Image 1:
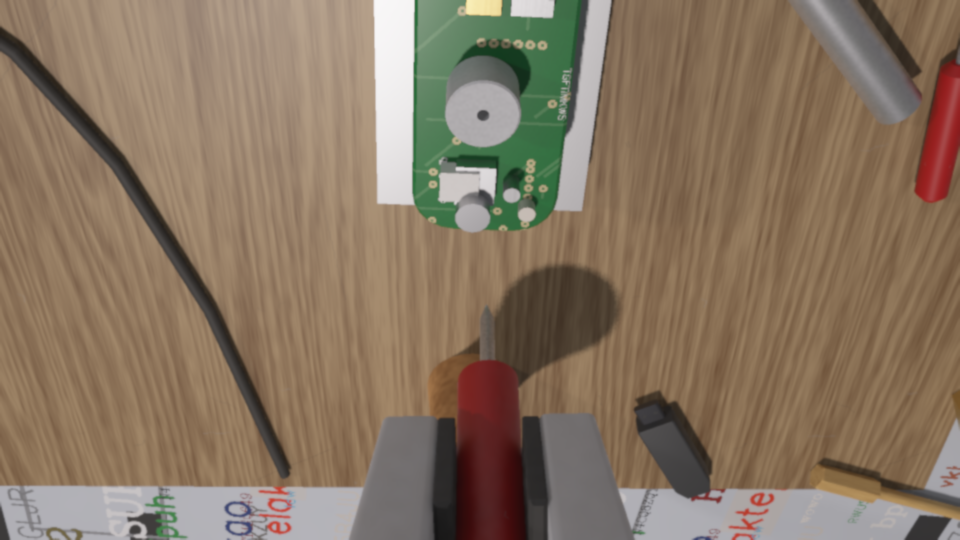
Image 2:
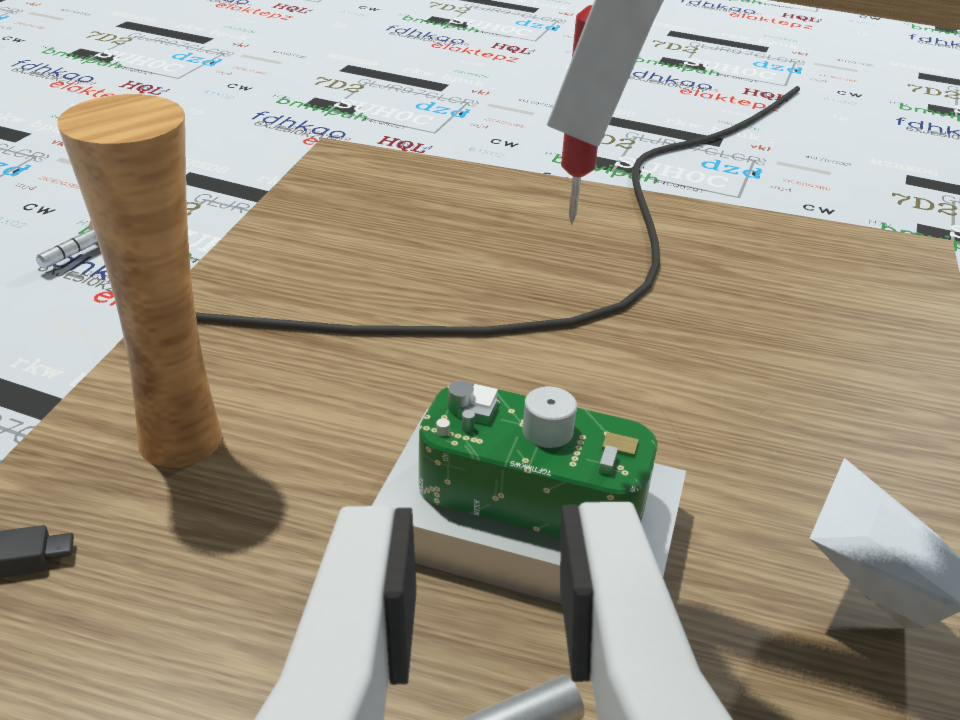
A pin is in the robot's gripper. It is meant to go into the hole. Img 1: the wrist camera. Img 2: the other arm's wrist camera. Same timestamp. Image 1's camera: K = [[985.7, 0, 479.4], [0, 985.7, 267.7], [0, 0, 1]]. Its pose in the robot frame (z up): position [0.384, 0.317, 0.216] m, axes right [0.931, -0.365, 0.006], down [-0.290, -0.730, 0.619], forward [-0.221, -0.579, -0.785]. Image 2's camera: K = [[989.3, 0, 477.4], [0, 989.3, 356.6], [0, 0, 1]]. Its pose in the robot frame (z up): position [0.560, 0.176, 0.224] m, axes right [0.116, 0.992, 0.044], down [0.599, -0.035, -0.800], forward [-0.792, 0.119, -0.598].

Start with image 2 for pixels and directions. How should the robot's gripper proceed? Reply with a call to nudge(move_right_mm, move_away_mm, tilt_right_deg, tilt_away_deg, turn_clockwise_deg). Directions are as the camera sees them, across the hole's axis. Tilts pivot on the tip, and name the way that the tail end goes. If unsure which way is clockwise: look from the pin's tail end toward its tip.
nudge(0.0, 0.0, 0, 0, 0)
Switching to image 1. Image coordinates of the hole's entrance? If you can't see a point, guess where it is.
(483,115)
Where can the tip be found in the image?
(486,305)
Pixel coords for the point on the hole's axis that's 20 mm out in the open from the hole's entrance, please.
(484,171)
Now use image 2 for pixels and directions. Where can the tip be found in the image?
(571,224)
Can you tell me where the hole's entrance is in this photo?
(551,401)
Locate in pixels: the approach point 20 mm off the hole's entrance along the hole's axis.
(557,344)
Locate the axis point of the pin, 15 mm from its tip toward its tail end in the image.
(577,168)
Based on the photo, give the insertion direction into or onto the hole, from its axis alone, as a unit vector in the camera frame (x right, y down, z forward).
[-0.04, 0.80, 0.60]
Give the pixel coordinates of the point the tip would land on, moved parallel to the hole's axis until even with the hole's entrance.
(551,401)
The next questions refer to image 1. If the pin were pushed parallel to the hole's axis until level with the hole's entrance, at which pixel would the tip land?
(483,115)
